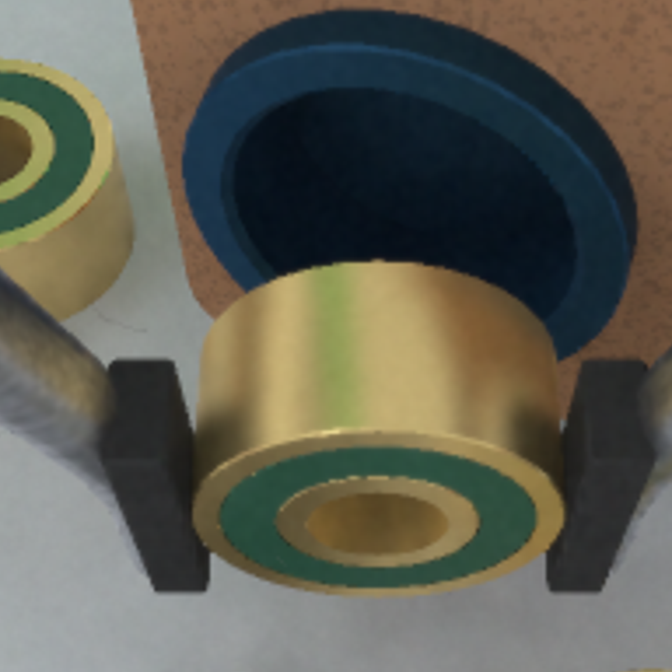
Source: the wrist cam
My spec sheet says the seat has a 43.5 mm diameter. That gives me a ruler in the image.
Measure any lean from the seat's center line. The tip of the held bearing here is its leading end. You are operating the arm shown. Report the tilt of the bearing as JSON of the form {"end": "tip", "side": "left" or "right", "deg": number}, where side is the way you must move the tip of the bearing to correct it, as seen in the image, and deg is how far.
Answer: {"end": "tip", "side": "right", "deg": 16.3}
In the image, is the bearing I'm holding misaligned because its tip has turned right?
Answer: No
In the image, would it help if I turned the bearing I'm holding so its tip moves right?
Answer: Yes
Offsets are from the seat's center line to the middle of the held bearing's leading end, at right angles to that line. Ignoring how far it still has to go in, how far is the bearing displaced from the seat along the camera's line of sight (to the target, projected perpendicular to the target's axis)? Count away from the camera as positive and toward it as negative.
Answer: +7.1 mm
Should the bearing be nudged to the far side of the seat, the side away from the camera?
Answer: No
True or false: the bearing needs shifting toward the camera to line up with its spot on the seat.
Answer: True
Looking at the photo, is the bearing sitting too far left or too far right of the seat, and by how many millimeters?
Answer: Too far right, 3.1 mm
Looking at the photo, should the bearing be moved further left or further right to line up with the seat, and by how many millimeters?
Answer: Further left, 3.1 mm
